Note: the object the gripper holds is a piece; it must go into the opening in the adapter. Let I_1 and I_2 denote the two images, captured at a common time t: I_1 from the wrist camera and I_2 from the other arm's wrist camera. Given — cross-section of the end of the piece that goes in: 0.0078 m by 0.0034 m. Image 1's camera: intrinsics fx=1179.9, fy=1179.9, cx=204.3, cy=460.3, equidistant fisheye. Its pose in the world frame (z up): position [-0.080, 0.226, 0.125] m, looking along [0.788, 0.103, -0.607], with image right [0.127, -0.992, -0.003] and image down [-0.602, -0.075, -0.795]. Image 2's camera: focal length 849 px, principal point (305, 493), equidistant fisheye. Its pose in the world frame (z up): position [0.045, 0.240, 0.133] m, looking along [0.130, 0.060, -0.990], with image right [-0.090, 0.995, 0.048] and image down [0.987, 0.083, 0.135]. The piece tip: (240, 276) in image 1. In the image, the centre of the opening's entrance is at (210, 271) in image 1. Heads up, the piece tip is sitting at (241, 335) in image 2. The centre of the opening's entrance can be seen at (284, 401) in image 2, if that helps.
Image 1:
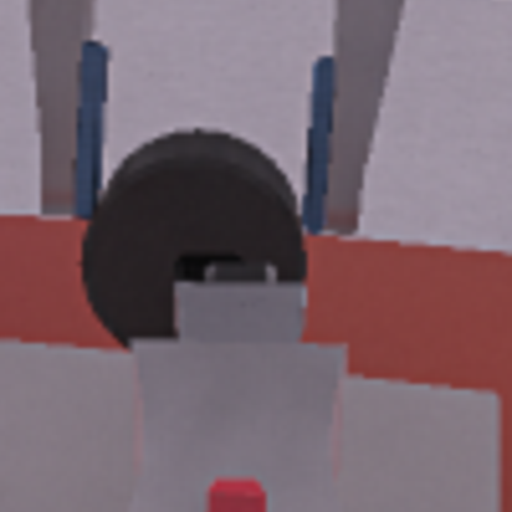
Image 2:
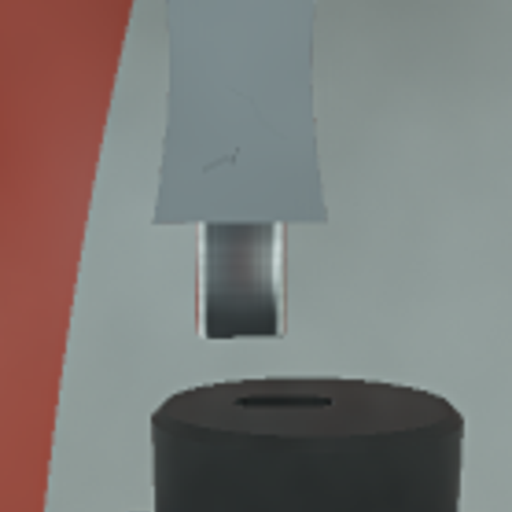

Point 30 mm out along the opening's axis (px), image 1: (200, 366)
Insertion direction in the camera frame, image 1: [0.04, -0.46, 0.89]
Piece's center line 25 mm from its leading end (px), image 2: (241, 49)
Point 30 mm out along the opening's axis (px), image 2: (286, 65)
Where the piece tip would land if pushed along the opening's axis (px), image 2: (241, 404)
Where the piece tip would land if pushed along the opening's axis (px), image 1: (241, 260)
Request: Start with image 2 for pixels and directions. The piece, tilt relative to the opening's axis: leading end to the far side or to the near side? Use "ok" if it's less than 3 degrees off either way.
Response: ok
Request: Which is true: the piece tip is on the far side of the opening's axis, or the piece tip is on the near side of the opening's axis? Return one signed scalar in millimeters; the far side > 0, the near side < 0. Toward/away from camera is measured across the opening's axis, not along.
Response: -1.4
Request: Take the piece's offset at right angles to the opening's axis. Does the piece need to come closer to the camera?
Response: No.
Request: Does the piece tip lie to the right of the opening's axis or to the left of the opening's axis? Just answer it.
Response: Left
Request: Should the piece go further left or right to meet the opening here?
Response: right
